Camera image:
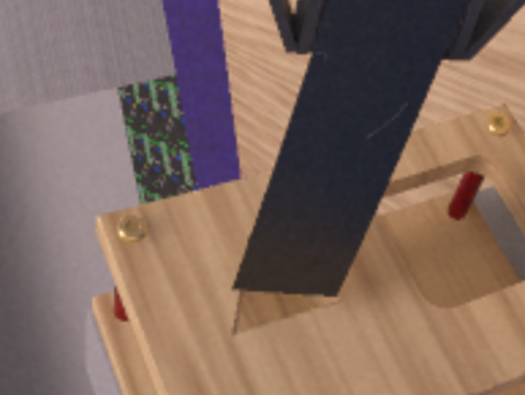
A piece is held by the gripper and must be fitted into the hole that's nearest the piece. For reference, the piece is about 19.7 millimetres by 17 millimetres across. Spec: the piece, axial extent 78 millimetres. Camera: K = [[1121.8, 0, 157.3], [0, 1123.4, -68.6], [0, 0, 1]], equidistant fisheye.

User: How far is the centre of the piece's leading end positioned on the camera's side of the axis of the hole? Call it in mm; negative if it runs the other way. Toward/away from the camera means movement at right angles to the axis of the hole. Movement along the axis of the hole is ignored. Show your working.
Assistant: Tip at (281, 271), hole at (275, 289)
Gap along the axis ≈ 7.3 mm
Pushed straight in, it lands at (275, 290)
Its miss has a component of 0.7 px closer to the camera
Scale that way ≈ 4.52 px/mm
Offset = 0.7 / 4.52 = 0.2 mm
=> 0.2
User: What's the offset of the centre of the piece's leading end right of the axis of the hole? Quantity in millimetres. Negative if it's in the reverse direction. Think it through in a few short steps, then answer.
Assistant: Tip at (281, 271), hole at (275, 289)
Gap along the axis ≈ 7.3 mm
Pushed straight in, it lands at (275, 290)
Its miss has a component of 0.2 px right
Scale that way ≈ 5.26 px/mm
Offset = 0.2 / 5.26 = 0.0 mm
=> 0.0
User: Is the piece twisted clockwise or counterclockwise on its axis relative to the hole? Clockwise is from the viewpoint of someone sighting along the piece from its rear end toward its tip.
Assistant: Clockwise
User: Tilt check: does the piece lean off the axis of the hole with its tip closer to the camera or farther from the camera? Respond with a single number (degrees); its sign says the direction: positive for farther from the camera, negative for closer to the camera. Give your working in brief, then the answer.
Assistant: If it were straight, the piece would be seen about 31° from end-on
It's seen about 39° from end-on
Its rear end leans 39 - 31 = 8° farther from the camera, so its tip points closer to the camera
=> -8
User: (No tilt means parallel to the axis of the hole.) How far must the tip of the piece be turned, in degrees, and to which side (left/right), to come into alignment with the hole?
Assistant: 3 degrees, right
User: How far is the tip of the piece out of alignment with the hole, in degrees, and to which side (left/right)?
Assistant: 3 degrees, left
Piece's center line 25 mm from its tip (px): (315, 183)
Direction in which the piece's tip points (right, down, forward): [-0.15, 0.80, 0.58]
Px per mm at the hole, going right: 5.3
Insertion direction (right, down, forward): [-0.07, 0.73, 0.68]
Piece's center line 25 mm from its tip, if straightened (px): (304, 196)
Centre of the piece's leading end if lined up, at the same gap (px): (281, 270)
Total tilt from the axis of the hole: 8 degrees
